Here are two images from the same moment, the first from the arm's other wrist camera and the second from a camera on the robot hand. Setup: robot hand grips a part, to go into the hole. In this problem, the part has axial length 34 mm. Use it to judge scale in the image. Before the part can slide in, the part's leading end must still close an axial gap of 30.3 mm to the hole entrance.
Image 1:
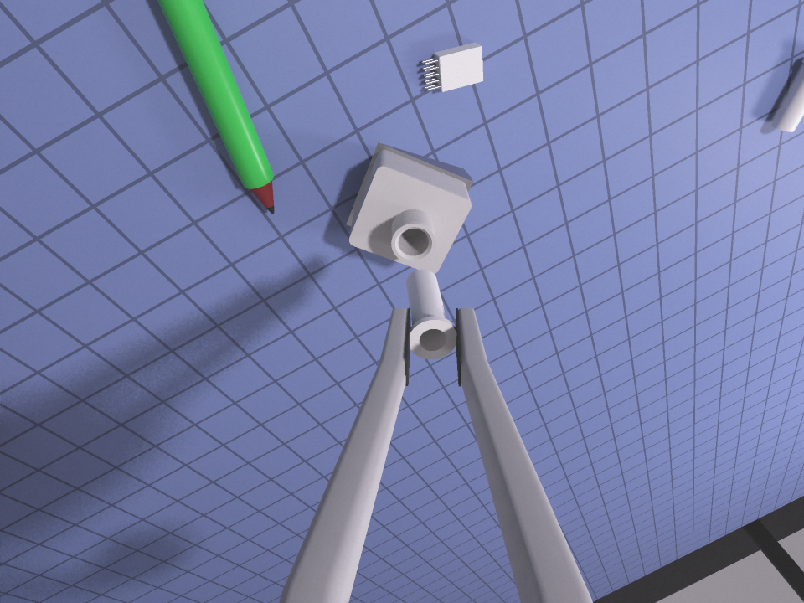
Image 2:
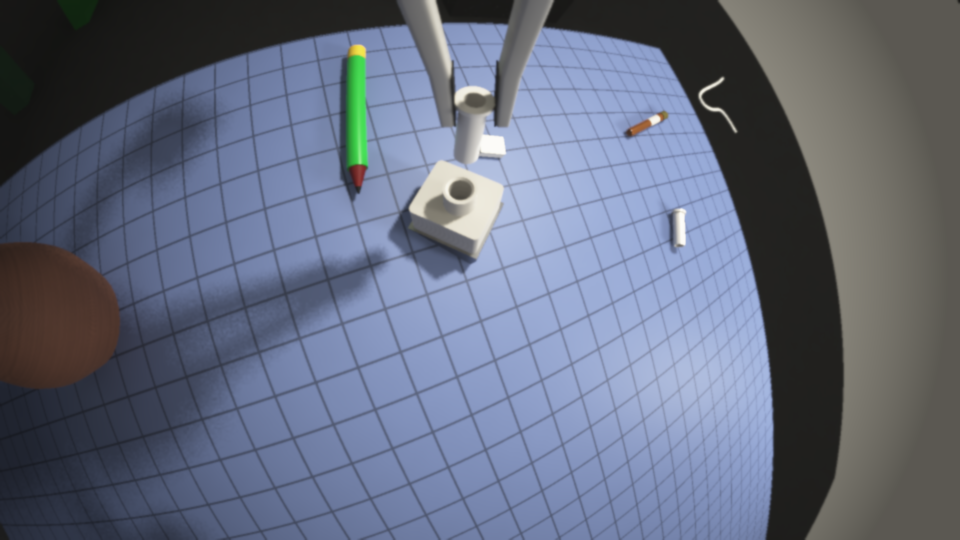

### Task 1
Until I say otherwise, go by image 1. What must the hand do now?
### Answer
Tilt the part's tail end 3 degrees to the left, pivoting on its tip. Move the part 2 mm to the left. Then push it straight in.
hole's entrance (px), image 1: (413, 243)
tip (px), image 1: (421, 282)
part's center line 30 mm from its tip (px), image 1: (431, 332)
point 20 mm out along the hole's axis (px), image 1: (415, 268)
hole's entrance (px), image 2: (460, 188)
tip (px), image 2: (465, 154)
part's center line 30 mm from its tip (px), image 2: (473, 107)
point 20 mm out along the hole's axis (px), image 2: (460, 166)
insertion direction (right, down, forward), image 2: [-0.06, 0.29, 0.96]
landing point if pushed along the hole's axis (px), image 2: (463, 189)
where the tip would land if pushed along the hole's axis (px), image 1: (418, 244)
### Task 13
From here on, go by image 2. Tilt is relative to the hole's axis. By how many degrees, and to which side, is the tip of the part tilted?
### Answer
3° to the left
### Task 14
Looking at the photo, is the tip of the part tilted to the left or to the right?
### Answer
To the left.
